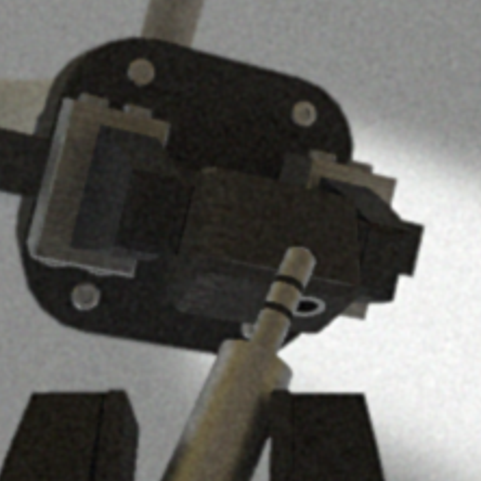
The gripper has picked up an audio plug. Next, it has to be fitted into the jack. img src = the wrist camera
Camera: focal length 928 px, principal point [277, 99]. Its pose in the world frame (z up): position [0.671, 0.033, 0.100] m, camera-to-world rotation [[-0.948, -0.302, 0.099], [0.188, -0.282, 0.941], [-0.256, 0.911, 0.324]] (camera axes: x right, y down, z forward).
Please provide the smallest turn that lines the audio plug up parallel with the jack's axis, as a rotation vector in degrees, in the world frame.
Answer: [2, -12, -18]
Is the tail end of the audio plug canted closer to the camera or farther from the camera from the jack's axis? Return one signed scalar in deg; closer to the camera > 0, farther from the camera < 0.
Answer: 2
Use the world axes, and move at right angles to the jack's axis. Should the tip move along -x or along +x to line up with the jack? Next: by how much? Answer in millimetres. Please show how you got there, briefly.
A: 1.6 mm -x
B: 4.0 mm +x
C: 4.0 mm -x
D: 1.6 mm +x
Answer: Move right ≈ 0.1 mm, along [-0.95, 0.17, -0.28]
Move farther from the camera ≈ 27.6 mm, along [-0.14, 0.56, 0.82]
x: 0.1 × -0.95 + 27.6 × -0.14 = -4.0 mm
Answer: C
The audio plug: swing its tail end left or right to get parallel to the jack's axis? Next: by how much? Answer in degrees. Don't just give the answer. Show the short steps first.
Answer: Tip at [302, 252]
20 mm back along its center line: [234, 413]
If it were straight, that would be at [305, 428]
The difference has a component of 70.6 px left
At about 9.88 px/mm, that's 70.6 / 9.88 = 7.1 mm
Its tail end leans asin(7.1 / 20) = 21° that way, so its tip points right
Answer: Right, 21 degrees
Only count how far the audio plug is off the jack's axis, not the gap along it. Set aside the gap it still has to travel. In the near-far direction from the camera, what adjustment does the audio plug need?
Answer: Move it farther from the camera.
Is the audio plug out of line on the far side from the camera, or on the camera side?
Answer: On the camera side, 27.6 mm.
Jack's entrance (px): [304, 306]
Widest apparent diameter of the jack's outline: 28 px
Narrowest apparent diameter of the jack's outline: 13 px
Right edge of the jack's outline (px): [318, 306]
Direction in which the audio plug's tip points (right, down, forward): [0.36, -0.72, 0.60]
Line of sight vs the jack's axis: 64 degrees
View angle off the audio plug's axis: 61 degrees
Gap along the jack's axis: 7.0 mm
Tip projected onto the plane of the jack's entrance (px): [301, 201]
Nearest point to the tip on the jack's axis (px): [304, 352]
